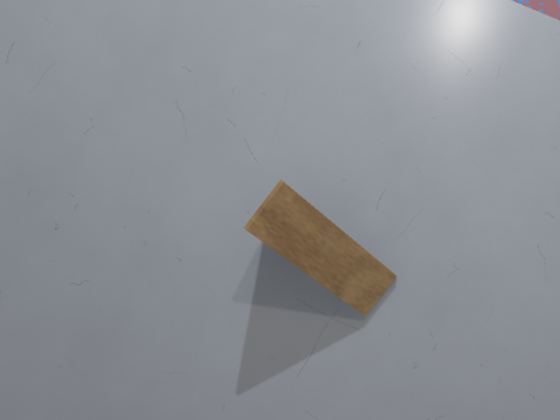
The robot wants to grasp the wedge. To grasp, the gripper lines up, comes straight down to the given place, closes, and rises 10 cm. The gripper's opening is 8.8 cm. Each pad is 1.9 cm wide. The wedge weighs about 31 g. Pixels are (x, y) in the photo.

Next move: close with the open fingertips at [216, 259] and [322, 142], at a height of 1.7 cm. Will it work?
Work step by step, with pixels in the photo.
Way in: clear.
The fingers overlap it by 2.3 cm from their tips.
Width at the pads: 3.0 cm
Once gripped, the pads press on it head-on.
Weight: about 31 g
Center of mass: [312, 242], 2.7 cm horizontally from the middle of where it's gripped
The pads can hold that.
Answer: Yes.
